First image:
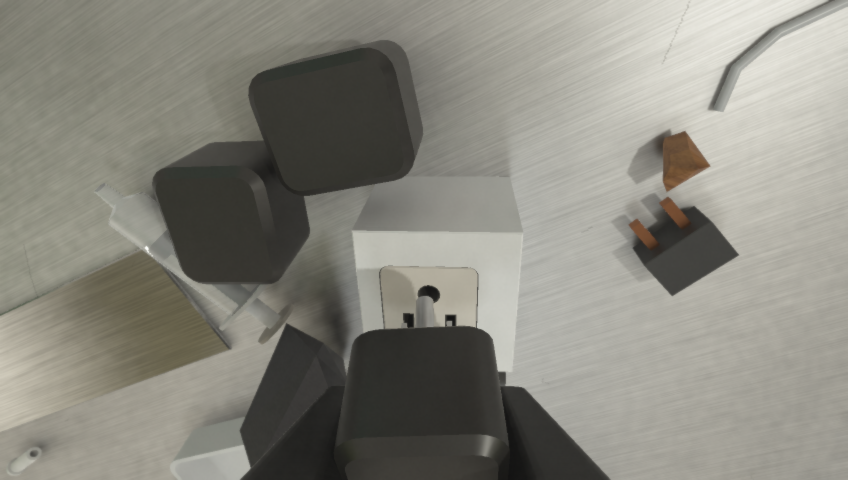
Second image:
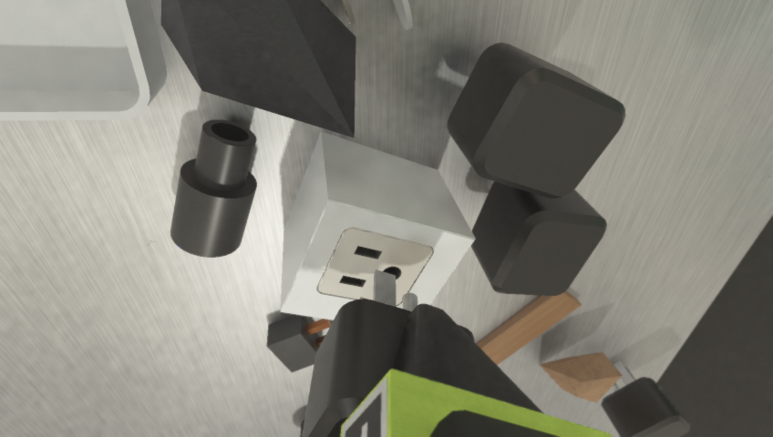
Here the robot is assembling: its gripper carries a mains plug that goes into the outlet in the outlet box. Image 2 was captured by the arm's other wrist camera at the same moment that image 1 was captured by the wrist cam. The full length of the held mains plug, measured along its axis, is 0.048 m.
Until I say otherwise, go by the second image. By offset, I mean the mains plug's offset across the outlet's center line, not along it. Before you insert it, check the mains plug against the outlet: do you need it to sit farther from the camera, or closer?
Closer
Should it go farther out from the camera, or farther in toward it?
Farther in toward the camera, 2.3 mm.
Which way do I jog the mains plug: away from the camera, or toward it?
toward
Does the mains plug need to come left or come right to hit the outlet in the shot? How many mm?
Left, 3.8 mm
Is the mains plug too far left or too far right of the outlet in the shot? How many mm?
Right, 3.8 mm
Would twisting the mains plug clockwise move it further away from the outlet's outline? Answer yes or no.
No
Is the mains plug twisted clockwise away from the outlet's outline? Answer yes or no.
No
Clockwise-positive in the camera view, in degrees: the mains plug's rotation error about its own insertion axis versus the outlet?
-2°
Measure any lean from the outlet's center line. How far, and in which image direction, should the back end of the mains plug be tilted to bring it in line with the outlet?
10° to the right
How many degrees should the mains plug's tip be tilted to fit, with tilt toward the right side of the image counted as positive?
-10°
